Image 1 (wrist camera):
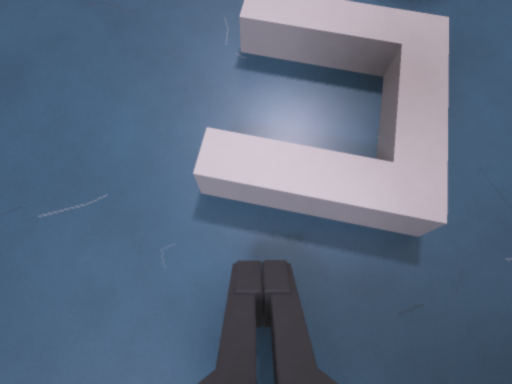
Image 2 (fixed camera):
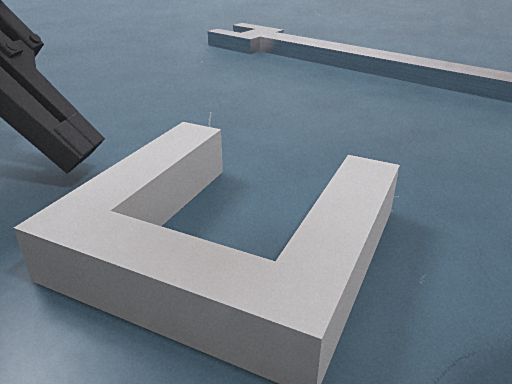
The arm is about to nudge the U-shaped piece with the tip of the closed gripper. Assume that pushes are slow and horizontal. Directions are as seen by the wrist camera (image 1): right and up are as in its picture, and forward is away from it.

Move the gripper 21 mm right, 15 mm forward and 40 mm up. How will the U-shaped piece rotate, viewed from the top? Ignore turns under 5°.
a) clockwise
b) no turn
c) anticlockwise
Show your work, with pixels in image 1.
The push goes from (261, 277) to (314, 167).
In image 1, it goes mostly up.
The center of mass is at (347, 106).
The push's line passes through the center of mass.
Pushing up, through the center of mass, slides it with almost no turn.
Answer: b
